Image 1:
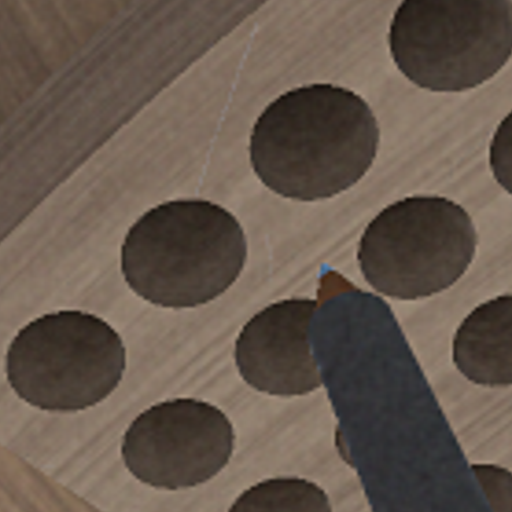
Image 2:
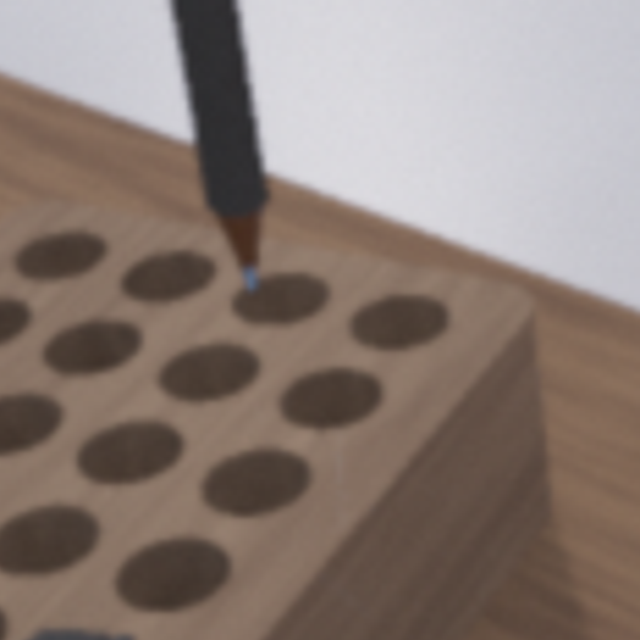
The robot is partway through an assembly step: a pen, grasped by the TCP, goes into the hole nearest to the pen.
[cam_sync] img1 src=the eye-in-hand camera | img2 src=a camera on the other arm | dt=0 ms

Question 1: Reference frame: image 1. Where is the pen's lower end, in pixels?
(324,267)

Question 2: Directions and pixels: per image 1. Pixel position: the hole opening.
(314,143)

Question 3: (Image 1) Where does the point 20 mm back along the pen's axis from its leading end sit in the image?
(369,371)

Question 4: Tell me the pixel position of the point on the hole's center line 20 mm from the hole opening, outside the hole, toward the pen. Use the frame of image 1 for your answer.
(349,222)

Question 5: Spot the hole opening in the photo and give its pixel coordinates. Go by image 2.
(256,481)

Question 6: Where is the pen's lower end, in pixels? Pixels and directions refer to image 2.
(252,286)

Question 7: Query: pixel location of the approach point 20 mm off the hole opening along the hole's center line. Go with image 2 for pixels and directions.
(230,356)

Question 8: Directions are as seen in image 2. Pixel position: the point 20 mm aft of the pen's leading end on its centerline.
(229,148)

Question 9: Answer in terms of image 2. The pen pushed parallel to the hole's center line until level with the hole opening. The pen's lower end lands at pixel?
(287,472)

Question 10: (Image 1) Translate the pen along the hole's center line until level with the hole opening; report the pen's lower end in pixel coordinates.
(277,144)

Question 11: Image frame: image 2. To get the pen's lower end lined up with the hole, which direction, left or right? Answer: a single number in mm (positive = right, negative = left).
-4

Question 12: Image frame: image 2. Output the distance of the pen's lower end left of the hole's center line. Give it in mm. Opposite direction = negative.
-4

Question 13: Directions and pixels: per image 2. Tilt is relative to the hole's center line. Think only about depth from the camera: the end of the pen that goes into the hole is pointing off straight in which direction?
Away from the camera

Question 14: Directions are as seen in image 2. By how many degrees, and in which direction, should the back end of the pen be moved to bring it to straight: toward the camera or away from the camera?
4°, away from the camera

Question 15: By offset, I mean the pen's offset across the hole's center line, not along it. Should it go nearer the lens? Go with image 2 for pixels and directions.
Yes

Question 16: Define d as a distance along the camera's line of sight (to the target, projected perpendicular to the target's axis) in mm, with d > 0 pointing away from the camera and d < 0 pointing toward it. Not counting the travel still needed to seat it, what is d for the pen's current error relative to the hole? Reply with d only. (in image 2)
1

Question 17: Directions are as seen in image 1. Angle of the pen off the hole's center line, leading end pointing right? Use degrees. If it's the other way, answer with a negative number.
-1
